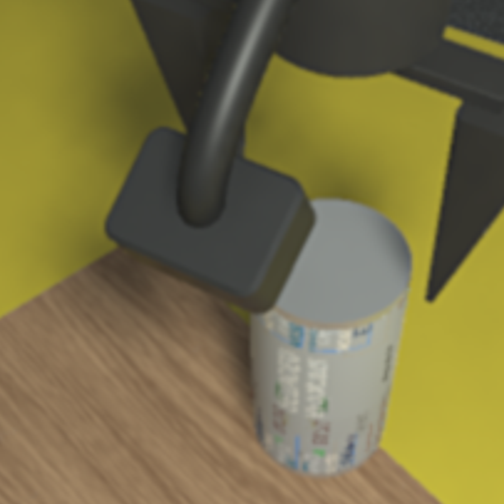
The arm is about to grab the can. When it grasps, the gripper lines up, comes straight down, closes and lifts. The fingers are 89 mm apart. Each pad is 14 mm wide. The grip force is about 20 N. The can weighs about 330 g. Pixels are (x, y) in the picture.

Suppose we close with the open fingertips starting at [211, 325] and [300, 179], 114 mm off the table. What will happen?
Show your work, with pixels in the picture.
Way in: clear.
The fingers overlap it by 8 mm from their tips.
They meet a corner or a slope.
That's too steep for friction to hold.
Answer: It slips out as the fingers close.
